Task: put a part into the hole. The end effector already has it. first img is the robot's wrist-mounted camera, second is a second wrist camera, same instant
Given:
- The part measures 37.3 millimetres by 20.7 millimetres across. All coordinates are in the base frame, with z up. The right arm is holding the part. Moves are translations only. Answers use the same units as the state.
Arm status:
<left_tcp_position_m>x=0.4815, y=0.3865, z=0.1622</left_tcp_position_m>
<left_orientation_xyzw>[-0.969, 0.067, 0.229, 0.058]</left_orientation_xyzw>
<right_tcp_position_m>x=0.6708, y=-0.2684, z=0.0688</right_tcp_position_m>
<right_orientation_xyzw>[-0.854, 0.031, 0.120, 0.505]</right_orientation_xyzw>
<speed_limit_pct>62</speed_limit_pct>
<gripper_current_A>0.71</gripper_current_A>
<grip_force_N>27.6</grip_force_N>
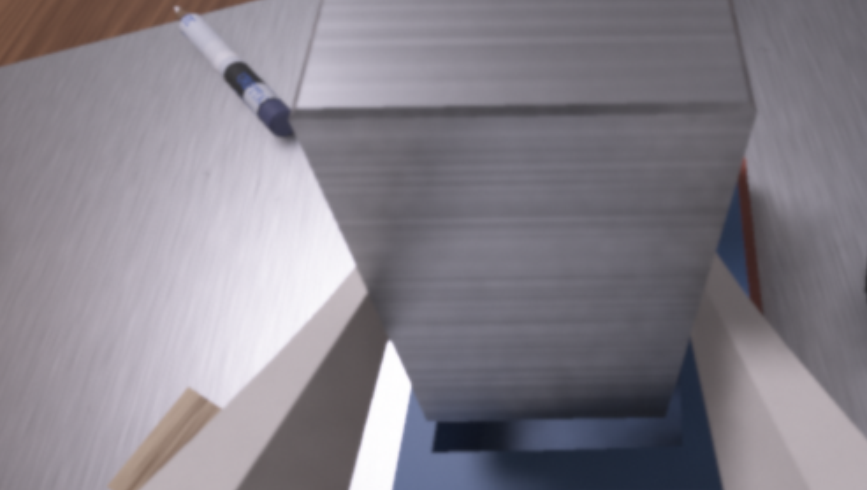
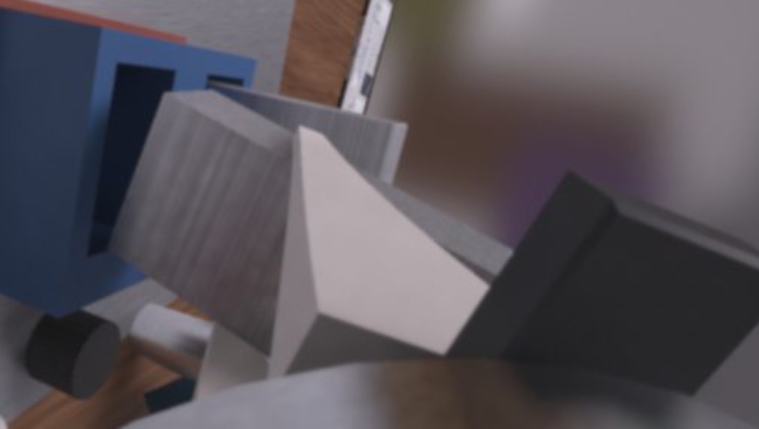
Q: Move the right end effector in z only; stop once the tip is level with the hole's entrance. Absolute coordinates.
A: x=0.6708, y=-0.2684, z=0.0622
